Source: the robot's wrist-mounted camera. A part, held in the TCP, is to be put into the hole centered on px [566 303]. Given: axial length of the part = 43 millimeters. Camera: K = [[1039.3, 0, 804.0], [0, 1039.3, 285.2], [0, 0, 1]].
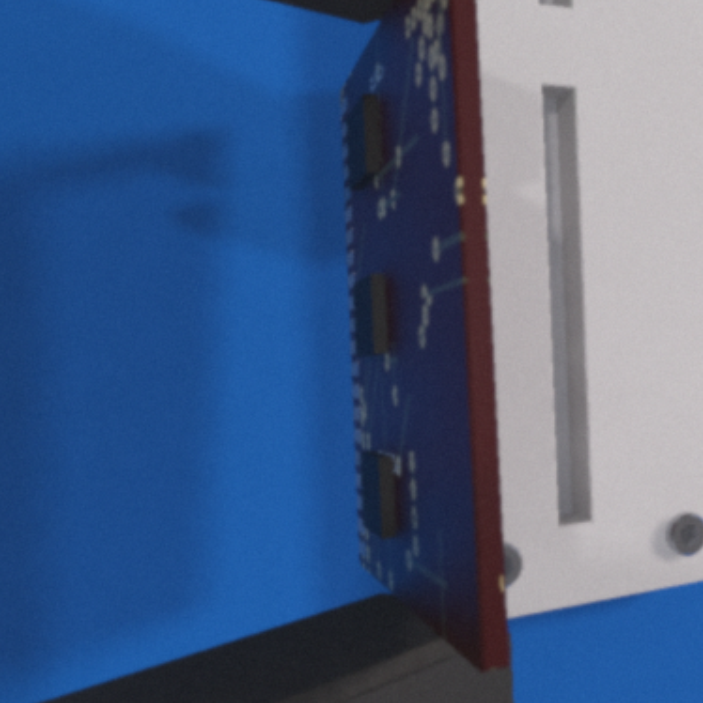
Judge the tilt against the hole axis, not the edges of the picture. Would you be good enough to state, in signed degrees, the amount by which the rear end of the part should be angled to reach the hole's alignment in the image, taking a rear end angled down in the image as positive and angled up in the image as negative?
+2.6°
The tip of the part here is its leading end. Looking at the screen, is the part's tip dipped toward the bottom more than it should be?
Yes
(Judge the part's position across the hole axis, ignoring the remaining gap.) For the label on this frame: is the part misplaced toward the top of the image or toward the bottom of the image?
Bottom
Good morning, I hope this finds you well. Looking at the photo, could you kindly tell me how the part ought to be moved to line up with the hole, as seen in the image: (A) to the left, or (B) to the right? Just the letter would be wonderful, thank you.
B
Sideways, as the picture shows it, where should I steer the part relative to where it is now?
Further right
